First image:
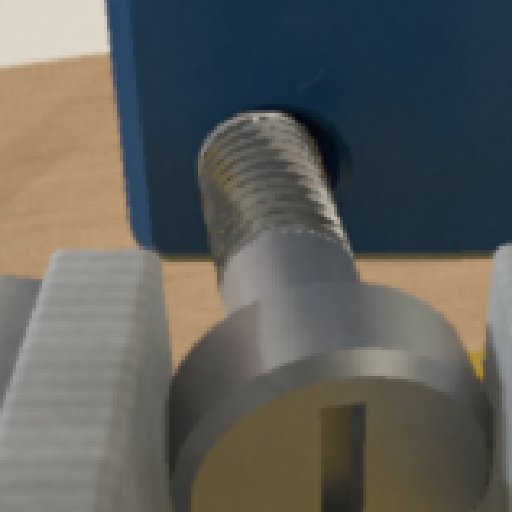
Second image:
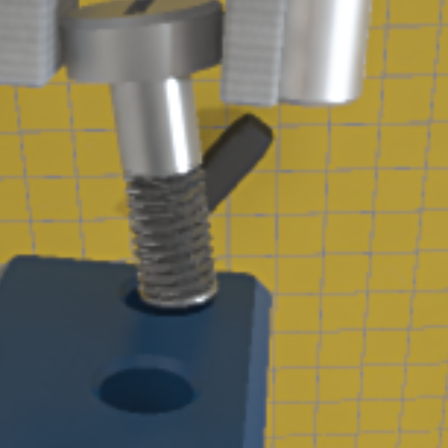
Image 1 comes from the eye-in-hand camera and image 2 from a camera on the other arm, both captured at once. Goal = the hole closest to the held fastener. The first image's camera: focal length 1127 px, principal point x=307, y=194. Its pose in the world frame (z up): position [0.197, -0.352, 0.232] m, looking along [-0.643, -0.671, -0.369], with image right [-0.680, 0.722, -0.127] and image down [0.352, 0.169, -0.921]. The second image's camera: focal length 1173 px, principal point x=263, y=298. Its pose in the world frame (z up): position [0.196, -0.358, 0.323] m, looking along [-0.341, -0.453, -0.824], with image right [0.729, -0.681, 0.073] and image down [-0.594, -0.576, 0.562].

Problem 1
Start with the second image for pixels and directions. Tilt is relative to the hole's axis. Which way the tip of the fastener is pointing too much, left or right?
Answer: It points too much to the right.
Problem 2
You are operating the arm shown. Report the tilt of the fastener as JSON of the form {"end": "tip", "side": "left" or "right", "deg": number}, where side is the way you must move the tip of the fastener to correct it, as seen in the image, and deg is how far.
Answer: {"end": "tip", "side": "left", "deg": 10}
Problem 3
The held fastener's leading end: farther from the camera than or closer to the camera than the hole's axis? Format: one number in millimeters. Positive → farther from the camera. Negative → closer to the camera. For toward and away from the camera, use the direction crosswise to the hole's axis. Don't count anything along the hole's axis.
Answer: -1.7
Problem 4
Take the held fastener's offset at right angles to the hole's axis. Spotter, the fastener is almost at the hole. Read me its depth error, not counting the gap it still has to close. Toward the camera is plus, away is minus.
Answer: +1.7 mm
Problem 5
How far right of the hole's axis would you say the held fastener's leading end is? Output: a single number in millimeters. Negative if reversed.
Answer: 1.6
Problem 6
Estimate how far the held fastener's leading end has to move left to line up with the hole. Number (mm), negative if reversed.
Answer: 1.6
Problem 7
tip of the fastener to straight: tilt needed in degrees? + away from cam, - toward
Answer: +5°
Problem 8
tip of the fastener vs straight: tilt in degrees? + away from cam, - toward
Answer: -5°
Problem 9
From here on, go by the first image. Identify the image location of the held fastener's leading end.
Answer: x=256, y=160
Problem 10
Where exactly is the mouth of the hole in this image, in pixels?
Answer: x=278, y=172
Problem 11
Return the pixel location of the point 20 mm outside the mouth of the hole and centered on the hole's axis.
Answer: x=269, y=310
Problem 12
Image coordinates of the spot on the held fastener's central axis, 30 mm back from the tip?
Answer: x=324, y=421
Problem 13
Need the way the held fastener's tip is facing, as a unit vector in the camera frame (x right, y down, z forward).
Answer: [-0.17, -0.55, 0.82]
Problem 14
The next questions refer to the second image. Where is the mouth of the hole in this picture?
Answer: x=167, y=293
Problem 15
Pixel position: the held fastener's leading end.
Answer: x=179, y=293
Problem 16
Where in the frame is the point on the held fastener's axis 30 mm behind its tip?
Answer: x=146, y=52
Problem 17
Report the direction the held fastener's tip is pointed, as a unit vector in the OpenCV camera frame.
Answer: [0.10, 0.92, 0.37]
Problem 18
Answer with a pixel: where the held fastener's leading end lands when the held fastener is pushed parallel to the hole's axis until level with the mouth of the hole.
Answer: x=179, y=300
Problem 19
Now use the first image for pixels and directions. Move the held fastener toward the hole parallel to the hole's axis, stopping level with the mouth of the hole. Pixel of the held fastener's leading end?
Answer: x=257, y=155
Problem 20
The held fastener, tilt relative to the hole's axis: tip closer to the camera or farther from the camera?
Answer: closer
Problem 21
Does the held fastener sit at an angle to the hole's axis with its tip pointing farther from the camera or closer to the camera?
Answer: closer
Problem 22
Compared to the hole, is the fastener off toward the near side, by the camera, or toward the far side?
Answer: Toward the near side, 1.4 mm.
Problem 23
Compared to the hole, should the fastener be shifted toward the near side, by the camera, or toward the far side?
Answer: Toward the far side, 1.4 mm.
